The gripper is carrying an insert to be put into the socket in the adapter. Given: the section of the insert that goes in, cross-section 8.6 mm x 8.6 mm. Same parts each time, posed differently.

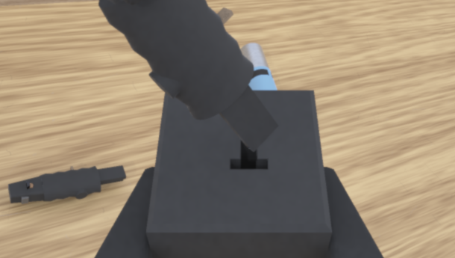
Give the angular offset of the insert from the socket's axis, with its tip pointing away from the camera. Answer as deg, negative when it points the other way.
-1
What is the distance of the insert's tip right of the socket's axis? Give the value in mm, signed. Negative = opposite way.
1.7
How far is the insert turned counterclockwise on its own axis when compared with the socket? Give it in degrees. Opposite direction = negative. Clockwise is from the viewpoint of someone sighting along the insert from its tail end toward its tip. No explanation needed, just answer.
39
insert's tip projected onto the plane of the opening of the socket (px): (255, 151)
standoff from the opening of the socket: 7.5 mm

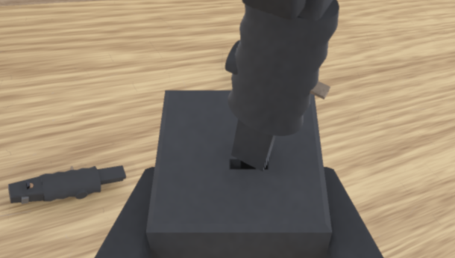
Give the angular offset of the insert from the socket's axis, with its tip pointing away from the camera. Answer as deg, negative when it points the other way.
2
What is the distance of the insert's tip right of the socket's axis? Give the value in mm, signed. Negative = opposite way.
1.4
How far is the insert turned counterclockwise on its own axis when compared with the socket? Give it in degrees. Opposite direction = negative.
-28
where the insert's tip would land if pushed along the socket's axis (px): (254, 156)
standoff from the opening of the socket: 2.1 mm

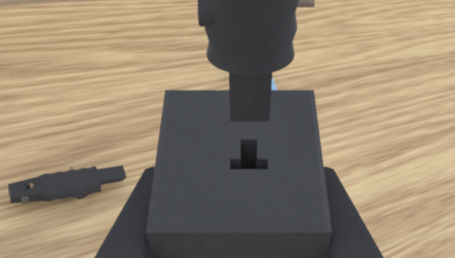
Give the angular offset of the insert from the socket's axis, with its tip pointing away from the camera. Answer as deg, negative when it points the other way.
0
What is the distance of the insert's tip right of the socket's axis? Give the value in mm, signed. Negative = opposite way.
0.0
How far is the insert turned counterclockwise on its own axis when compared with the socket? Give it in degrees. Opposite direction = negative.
0
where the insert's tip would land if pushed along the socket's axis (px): (248, 153)
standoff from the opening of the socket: 17.1 mm

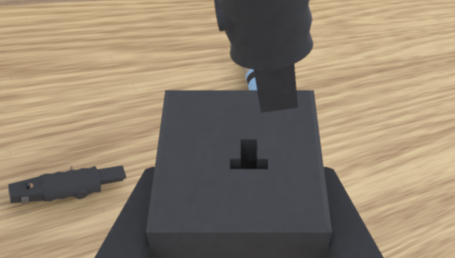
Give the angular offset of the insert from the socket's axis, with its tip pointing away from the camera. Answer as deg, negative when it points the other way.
4
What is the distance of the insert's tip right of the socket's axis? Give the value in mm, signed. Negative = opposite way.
6.3
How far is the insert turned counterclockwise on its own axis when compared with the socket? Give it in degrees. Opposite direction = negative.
4
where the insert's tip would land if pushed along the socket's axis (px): (274, 135)
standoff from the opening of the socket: 14.5 mm
